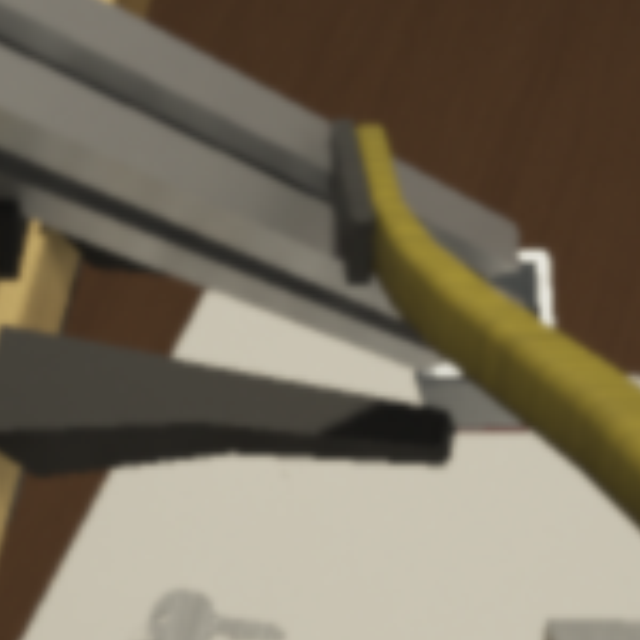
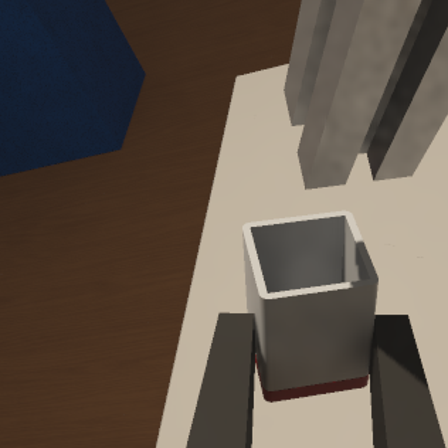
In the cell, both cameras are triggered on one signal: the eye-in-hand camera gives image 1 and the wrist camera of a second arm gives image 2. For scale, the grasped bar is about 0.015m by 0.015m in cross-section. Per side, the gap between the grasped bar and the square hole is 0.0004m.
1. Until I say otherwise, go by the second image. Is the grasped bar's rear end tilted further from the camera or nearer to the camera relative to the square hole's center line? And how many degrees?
nearer, 28 degrees

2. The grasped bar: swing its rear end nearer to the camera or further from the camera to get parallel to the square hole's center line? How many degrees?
further, 28 degrees

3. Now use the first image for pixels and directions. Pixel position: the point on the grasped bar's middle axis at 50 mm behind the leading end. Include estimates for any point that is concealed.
(188,168)

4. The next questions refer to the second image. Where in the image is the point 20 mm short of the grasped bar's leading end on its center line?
(380,43)

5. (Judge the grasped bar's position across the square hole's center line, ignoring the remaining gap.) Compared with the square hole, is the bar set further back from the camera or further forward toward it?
Further back

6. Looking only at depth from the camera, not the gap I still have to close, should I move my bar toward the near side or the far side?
Toward the near side.

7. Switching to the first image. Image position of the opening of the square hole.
(480,317)

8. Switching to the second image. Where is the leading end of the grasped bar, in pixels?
(347,133)

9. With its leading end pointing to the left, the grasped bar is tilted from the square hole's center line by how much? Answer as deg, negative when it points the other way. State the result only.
8

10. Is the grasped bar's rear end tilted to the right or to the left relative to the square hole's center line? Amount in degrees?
right, 8 degrees

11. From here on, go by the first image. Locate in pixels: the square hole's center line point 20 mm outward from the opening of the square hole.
(471,262)

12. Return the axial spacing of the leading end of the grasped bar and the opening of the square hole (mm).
20.9 mm

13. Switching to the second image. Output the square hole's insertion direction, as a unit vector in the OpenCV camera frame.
[-0.01, 0.69, 0.73]

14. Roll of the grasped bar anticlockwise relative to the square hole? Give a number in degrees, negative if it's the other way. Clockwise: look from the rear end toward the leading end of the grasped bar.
1

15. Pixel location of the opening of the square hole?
(308,252)

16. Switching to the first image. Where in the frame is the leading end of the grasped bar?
(467,299)

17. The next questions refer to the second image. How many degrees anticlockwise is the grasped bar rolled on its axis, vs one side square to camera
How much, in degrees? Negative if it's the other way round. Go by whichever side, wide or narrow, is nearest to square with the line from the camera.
30

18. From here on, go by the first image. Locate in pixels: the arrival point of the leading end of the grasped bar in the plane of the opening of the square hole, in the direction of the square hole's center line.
(477,354)

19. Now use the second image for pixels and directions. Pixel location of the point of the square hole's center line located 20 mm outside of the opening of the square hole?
(310,140)

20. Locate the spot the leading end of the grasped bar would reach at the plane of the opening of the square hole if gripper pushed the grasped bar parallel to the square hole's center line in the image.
(341,250)

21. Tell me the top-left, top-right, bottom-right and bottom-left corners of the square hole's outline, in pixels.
(249,227), (345,215), (370,279), (267,293)
